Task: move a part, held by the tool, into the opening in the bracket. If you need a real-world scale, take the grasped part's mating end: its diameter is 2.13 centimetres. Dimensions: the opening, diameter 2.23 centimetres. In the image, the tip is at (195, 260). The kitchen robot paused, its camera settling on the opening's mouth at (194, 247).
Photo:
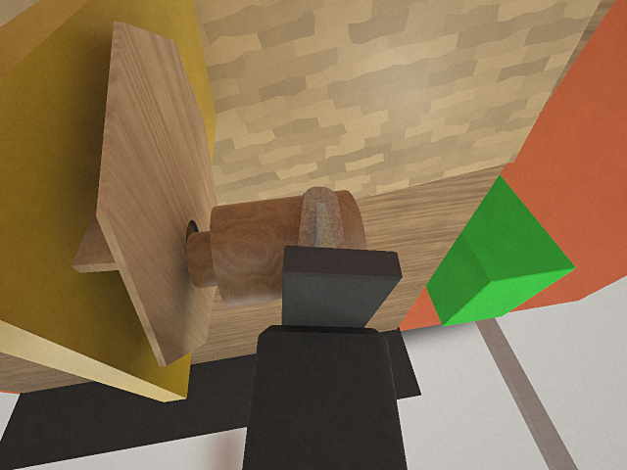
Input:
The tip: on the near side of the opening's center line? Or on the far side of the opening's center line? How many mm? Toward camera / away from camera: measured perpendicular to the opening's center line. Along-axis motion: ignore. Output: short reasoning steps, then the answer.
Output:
Tip at (195, 260), opening at (194, 247)
Gap along the axis ≈ 2.2 mm
Pushed straight in, it lands at (189, 261)
Its miss has a component of 5.8 px to the near side
Scale that way ≈ 0.71 px/mm
Offset = 5.8 / 0.71 = 8.2 mm
Final answer: 8.2 mm to the near side
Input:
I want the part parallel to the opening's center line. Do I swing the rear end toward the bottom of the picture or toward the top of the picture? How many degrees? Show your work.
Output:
Tip at (195, 260)
50 mm back along its center line: (324, 241)
If it were straight, that would be at (324, 251)
The difference has a component of 10.3 px toward the top of the picture
At about 2.46 px/mm, that's 10.3 / 2.46 = 4.2 mm
Its rear end leans asin(4.2 / 50) = 5° that way, so its tip points toward the bottom of the picture
Final answer: 5° down
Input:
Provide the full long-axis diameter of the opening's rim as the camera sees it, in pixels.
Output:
55
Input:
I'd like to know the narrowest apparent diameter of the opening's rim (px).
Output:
15
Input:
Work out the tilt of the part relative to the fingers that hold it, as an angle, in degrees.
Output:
102
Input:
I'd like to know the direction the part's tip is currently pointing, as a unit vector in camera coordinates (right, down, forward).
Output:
[-0.98, 0.15, -0.15]
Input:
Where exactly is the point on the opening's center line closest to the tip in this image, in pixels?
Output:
(199, 246)
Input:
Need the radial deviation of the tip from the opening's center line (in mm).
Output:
9.7
